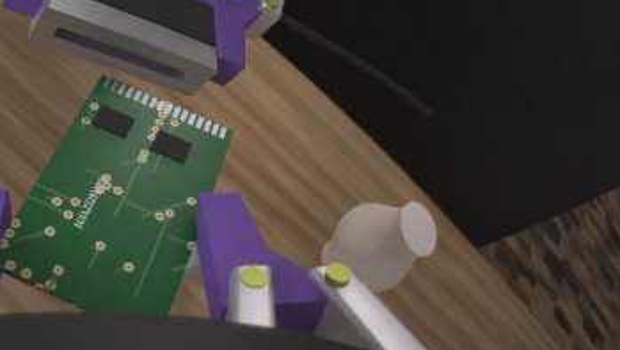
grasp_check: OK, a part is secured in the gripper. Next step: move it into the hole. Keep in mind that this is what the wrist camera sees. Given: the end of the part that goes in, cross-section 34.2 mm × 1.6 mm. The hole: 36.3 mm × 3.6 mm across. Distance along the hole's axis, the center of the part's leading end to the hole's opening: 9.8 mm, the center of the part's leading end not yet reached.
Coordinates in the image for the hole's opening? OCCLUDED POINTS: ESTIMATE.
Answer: (125, 55)
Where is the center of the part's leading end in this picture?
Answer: (167, 103)
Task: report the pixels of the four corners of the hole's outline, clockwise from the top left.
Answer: (58, 26), (192, 74), (184, 82), (52, 35)
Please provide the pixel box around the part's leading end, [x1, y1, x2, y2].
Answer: [101, 73, 233, 133]
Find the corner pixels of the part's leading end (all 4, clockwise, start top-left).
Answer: (102, 73), (233, 129), (231, 133), (101, 78)
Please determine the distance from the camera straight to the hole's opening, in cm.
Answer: 13.0 cm
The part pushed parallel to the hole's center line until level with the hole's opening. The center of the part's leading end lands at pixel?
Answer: (167, 70)
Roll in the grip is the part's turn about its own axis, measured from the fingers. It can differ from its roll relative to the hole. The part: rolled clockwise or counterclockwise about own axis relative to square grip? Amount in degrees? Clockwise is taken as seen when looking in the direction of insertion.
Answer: Clockwise, 9°
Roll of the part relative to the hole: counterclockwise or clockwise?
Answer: Counterclockwise
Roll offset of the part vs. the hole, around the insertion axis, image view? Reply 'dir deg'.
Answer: ccw 18
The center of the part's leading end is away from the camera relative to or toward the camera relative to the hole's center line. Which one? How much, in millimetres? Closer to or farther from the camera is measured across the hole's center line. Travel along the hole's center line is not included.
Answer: Away, 6 mm
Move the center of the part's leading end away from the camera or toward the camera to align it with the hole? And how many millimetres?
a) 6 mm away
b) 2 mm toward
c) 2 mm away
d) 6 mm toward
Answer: d
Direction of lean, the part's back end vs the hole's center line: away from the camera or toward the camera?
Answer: Toward
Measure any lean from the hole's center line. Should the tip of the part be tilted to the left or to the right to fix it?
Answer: The tip should be tilted to the left.
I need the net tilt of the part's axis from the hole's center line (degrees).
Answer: 21°
